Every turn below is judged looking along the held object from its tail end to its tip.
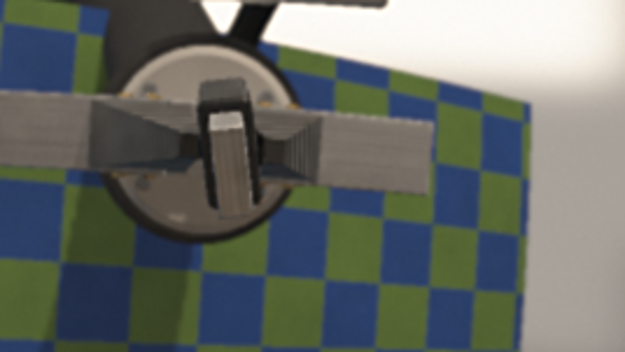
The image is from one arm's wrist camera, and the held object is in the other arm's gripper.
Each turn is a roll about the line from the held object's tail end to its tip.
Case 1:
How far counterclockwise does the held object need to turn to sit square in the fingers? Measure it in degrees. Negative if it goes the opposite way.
+11
